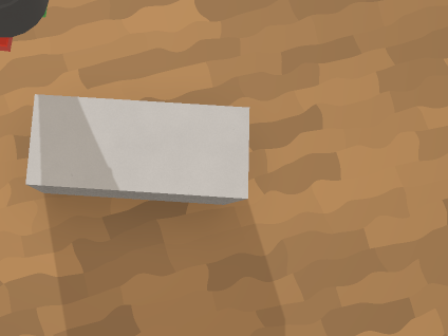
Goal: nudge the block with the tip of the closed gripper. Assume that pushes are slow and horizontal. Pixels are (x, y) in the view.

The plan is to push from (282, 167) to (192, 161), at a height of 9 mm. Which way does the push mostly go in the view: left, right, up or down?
left

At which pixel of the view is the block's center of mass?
(137, 154)

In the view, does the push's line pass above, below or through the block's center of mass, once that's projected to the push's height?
Through it

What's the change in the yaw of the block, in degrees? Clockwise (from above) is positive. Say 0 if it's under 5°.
0
